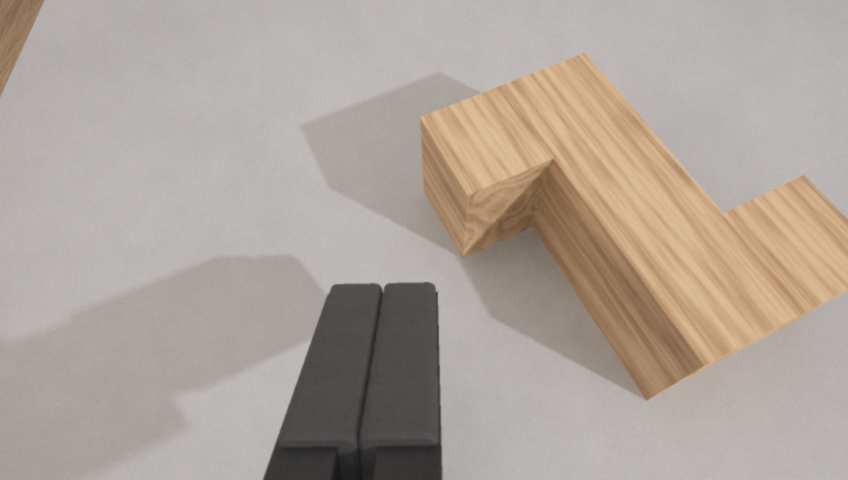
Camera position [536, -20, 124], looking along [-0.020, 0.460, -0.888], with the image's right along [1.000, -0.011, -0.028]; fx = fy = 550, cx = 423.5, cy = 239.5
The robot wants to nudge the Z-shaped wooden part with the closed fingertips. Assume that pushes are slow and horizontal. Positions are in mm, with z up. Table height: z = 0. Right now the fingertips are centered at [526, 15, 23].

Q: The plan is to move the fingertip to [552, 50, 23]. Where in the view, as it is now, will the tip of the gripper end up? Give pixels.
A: [508, 163]

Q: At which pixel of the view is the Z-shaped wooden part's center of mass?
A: [615, 221]

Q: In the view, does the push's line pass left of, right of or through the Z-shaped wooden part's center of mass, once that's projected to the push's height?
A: Left of it

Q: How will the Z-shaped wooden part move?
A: It slides, and turns clockwise by about 20° (seen from above).
